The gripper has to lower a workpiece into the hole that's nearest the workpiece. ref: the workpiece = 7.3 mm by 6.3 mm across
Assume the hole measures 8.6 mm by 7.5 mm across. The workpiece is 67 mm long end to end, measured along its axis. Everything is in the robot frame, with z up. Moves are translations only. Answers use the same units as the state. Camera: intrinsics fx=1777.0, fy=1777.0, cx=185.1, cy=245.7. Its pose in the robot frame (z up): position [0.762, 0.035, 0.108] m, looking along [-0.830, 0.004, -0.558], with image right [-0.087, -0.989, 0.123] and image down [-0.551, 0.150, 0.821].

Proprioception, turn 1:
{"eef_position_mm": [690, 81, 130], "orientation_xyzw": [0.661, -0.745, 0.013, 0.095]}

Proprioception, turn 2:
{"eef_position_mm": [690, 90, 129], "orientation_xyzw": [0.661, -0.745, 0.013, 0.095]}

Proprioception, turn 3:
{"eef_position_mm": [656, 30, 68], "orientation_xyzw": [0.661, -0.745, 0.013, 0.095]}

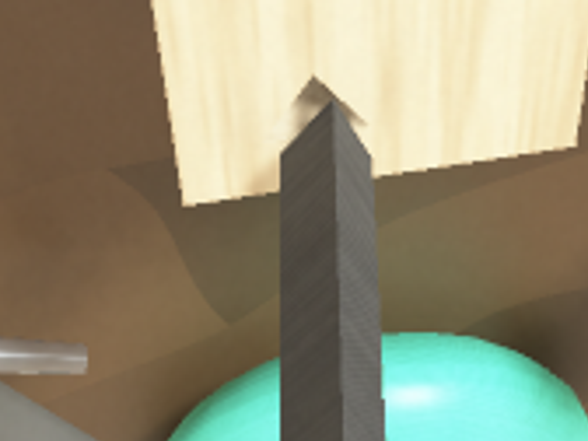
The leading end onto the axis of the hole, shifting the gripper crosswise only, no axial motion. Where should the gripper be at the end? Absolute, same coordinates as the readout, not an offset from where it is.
[658, 31, 68]
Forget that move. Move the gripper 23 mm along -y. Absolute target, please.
[656, 7, 68]
